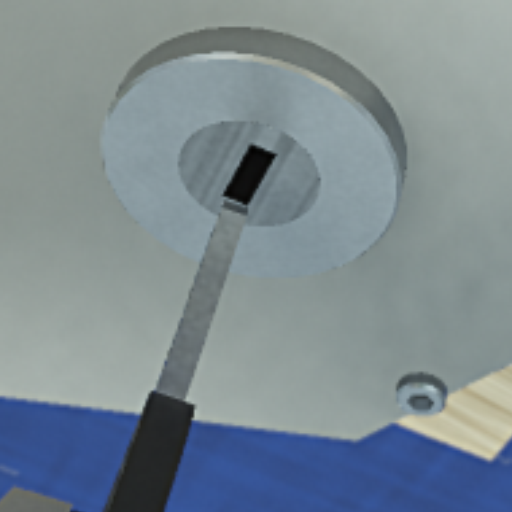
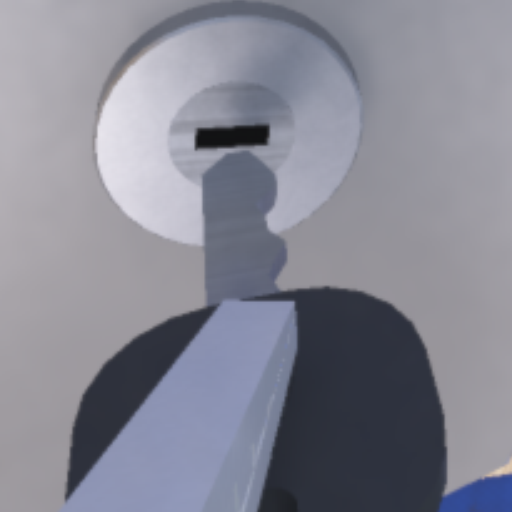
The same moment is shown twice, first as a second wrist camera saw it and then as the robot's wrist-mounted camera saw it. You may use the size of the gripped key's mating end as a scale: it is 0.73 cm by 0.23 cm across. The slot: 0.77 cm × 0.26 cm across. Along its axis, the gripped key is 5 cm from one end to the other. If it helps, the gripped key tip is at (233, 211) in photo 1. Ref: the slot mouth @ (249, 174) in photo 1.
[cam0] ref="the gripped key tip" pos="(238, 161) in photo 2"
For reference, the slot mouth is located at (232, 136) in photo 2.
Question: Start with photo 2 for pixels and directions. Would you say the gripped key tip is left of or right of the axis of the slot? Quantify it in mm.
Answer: 0.5 mm right

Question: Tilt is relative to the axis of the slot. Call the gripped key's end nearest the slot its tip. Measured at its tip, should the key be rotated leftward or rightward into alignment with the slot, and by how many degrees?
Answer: Rightward, 2°

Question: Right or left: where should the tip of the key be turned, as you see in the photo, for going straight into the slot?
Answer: right

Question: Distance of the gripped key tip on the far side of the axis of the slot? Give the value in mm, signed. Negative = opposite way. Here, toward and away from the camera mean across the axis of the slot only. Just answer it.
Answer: 0.3
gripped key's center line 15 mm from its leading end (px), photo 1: (183, 354)
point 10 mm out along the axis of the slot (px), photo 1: (221, 258)
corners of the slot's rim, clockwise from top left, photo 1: (250, 142), (277, 153), (247, 205), (222, 195)
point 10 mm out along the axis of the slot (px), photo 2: (233, 192)
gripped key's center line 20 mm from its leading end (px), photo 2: (249, 292)
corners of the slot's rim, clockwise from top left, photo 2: (195, 128), (269, 123), (268, 145), (195, 149)
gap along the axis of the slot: 4.2 mm
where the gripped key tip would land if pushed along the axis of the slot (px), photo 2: (237, 138)
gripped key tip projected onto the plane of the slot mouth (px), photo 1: (244, 177)

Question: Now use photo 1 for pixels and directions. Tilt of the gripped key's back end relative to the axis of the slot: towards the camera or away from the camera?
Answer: away

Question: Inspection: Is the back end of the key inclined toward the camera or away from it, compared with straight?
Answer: The back end is inclined 2° away from the camera.
